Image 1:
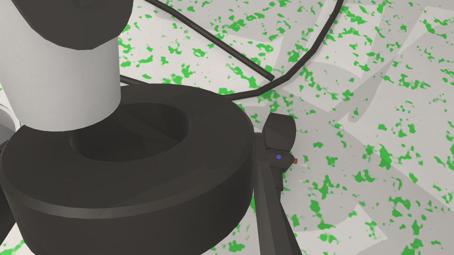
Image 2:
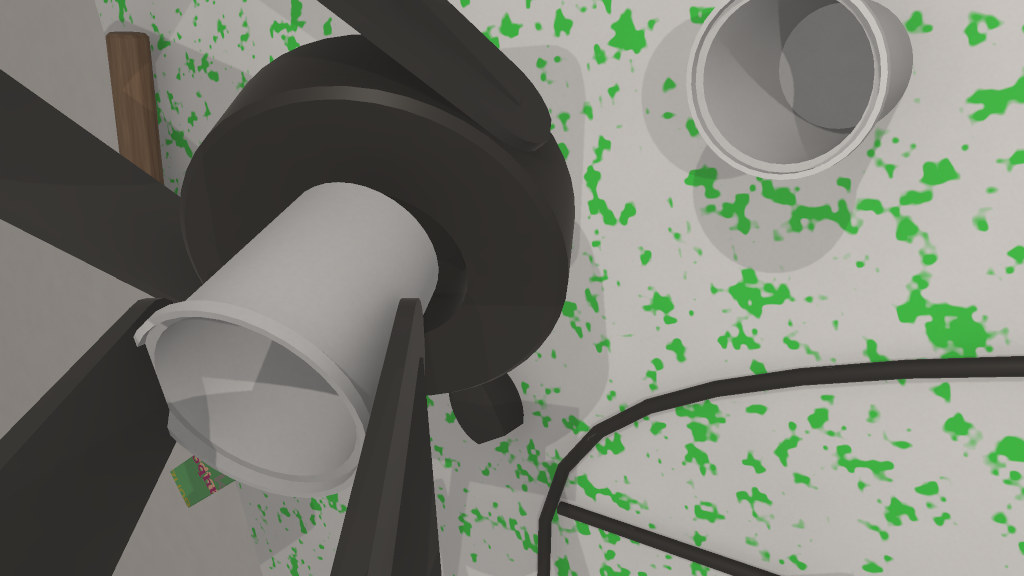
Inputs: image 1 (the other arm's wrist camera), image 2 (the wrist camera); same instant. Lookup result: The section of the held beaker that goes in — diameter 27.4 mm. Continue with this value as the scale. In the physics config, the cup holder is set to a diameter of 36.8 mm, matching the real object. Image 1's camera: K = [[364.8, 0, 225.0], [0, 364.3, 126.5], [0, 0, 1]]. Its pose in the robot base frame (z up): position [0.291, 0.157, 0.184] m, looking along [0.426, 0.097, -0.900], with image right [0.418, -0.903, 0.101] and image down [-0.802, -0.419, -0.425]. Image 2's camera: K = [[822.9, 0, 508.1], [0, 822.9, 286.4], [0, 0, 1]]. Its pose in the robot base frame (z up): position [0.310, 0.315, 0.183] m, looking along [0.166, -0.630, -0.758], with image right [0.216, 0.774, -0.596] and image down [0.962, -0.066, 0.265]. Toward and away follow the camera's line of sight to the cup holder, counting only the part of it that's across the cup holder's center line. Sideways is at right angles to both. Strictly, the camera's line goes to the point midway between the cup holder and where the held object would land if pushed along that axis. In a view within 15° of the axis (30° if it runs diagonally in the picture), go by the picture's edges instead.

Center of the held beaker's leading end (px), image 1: [69, 100]
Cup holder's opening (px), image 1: [132, 128]
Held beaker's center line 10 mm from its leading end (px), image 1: [61, 68]
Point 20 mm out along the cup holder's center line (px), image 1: [121, 67]
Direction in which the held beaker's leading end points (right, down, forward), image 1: [-0.07, 0.79, 0.61]
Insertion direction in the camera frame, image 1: [0.02, 0.87, 0.49]
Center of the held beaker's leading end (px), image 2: [361, 253]
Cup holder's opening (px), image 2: [373, 269]
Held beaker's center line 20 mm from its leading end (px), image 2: [306, 329]
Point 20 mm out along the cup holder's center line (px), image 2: [345, 343]
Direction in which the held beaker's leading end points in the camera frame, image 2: [0.28, -0.61, 0.74]
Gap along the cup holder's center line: 13.7 mm
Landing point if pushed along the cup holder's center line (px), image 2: [381, 205]
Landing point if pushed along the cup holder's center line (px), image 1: [80, 142]
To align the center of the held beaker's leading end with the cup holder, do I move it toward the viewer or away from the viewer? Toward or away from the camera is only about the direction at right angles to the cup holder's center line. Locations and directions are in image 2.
Away
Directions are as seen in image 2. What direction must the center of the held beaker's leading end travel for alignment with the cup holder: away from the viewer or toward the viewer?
Away
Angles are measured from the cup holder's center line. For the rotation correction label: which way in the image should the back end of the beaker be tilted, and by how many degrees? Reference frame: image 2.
Right, 10°
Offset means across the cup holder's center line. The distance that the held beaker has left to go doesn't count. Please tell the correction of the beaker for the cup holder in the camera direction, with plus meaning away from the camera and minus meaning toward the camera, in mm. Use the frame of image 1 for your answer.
+2.7 mm
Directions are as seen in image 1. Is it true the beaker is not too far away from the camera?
Yes
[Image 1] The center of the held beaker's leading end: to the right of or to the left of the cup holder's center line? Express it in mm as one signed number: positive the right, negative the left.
-15.5
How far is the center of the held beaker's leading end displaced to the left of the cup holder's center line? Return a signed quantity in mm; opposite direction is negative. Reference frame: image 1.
15.5
